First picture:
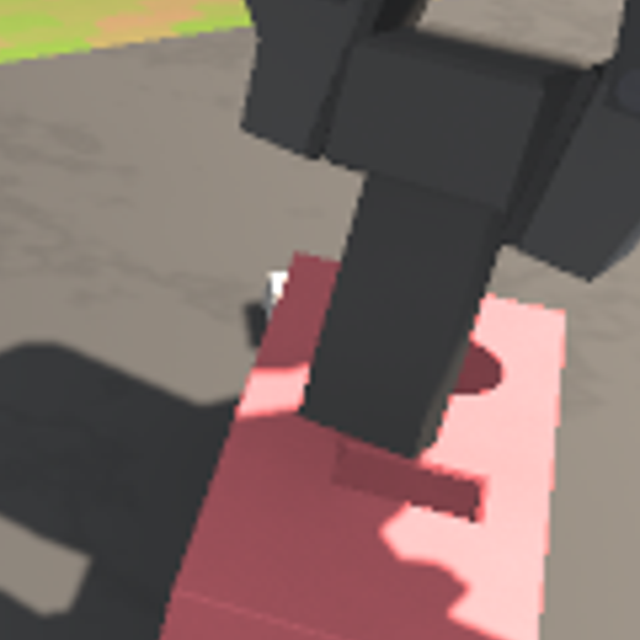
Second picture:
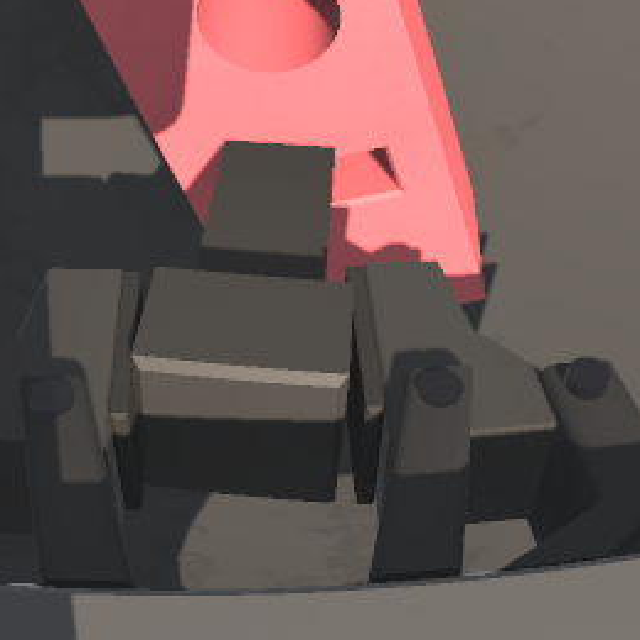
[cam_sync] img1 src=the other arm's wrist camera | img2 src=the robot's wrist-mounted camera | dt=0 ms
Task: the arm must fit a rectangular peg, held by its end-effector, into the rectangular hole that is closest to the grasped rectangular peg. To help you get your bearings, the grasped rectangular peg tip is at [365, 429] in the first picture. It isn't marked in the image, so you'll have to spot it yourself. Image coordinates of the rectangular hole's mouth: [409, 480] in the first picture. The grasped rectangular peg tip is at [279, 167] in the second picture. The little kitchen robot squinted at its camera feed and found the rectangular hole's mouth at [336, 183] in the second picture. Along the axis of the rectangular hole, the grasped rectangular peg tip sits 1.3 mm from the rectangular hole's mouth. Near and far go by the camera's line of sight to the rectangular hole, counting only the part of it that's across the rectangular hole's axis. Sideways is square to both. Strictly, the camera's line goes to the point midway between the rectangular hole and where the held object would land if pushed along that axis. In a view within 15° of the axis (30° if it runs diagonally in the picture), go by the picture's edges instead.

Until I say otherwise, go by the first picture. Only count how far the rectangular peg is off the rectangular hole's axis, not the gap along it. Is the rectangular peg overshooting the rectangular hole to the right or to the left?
left
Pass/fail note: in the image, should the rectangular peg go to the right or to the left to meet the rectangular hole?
To the right
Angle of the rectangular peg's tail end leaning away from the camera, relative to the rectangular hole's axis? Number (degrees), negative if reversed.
+10
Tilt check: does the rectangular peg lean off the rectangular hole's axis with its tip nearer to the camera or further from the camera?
Nearer
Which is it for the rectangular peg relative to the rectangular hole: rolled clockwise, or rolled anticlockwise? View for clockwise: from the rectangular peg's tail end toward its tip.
Clockwise
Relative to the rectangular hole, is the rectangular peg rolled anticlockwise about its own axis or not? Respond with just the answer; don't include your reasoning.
No
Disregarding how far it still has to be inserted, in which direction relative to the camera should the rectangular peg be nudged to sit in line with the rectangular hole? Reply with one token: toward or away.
toward
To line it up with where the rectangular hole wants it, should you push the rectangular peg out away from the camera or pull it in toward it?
Pull in
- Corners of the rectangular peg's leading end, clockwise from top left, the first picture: [296, 415], [322, 400], [436, 444], [412, 460]
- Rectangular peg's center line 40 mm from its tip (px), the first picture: [458, 130]
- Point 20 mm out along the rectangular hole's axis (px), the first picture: [456, 346]
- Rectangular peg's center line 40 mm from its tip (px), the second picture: [248, 374]
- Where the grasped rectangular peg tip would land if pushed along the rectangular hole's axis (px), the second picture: [279, 160]
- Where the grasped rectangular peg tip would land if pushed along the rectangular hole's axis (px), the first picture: [363, 438]
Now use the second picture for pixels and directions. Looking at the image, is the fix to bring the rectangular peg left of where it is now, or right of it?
The fix is to bring it right.
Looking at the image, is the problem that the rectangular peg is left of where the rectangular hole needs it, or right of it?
It's left of it.
